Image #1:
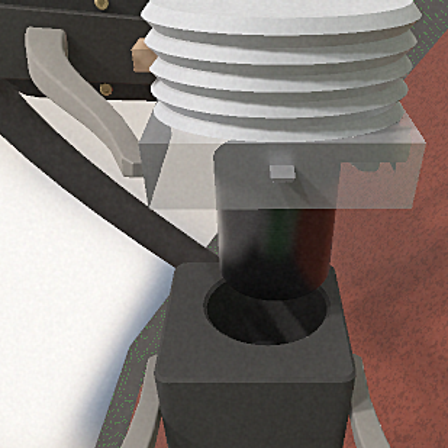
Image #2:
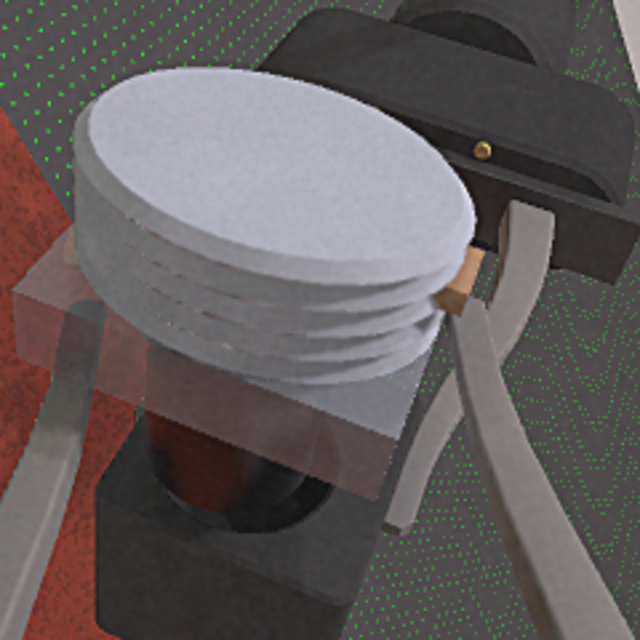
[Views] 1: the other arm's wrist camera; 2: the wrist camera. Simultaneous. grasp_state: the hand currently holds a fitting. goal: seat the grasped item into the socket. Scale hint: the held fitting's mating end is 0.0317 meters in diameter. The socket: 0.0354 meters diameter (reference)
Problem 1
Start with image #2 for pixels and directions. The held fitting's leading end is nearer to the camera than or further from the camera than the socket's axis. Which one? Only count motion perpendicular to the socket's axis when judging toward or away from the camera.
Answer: nearer

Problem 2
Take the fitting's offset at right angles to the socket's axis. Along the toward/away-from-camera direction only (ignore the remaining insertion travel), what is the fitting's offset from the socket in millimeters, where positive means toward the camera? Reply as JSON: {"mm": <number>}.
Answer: {"mm": 5}
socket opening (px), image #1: (266, 303)
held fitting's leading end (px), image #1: (274, 269)
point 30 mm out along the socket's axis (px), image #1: (268, 208)
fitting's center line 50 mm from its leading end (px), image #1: (279, 83)
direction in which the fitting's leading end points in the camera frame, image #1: [0.00, 0.74, 0.67]
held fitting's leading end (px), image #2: (227, 444)
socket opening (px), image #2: (245, 450)
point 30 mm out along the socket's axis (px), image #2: (264, 347)
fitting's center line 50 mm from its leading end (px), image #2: (260, 241)
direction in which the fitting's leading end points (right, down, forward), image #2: [-0.13, 0.71, 0.69]
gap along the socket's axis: 8 mm
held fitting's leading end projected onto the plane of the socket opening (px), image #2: (223, 468)
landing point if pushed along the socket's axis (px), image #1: (273, 291)
